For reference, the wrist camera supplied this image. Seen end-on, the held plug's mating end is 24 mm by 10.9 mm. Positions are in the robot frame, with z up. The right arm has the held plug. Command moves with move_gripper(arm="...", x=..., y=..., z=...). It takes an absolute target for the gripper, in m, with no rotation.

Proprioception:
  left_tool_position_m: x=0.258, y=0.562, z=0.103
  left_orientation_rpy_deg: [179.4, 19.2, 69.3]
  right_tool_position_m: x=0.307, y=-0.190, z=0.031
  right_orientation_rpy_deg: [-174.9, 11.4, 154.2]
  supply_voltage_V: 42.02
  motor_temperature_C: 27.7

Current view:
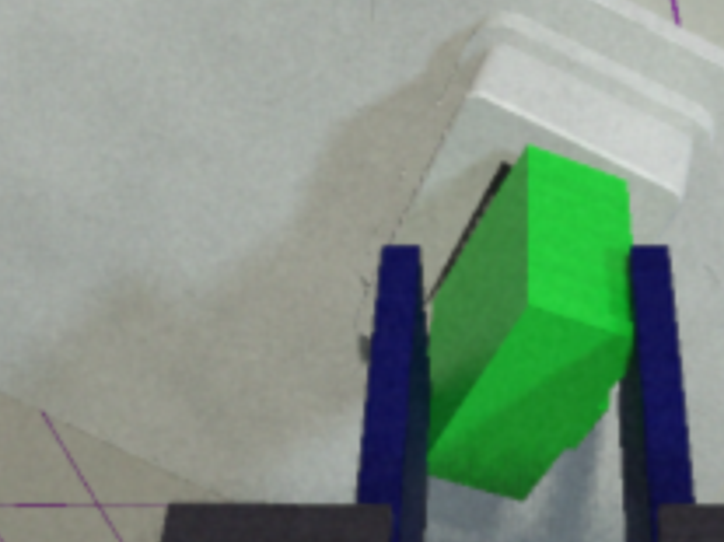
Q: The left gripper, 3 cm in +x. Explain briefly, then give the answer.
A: Now at x=0.258, y=0.562, z=0.103
Move by x=0.030, y=0.000, z=0.000
x: 0.258 + 0.030 = 0.288
y: 0.562 + 0.000 = 0.562
z: 0.103 + 0.000 = 0.103
Final answer: move_gripper(arm="left", x=0.288, y=0.562, z=0.103)
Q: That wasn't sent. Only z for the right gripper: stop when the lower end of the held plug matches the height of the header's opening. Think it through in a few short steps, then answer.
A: Now at x=0.307, y=-0.190, z=0.031
Move by x=0.000, y=0.000, z=-0.001
x: 0.307 + 0.000 = 0.307
y: -0.190 + 0.000 = -0.190
z: 0.031 - 0.001 = 0.030
Final answer: move_gripper(arm="right", x=0.307, y=-0.190, z=0.030)
